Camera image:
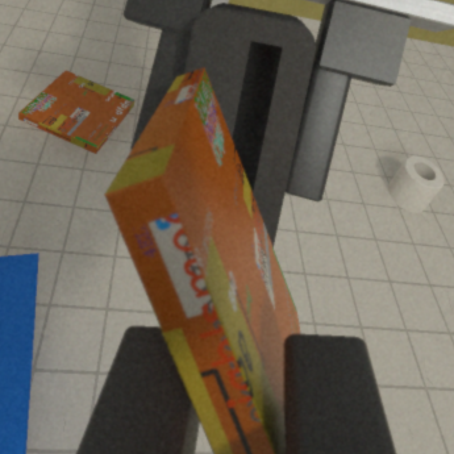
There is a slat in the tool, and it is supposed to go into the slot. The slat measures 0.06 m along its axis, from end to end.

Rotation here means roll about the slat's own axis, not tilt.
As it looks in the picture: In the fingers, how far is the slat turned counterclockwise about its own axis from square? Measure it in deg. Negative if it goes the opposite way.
20

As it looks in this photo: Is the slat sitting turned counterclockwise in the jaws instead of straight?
Yes

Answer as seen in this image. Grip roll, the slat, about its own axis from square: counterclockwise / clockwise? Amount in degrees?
Counterclockwise, 20°

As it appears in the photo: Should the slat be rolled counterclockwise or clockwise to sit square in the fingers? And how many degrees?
Clockwise, 20°

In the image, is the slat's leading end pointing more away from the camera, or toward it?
Away
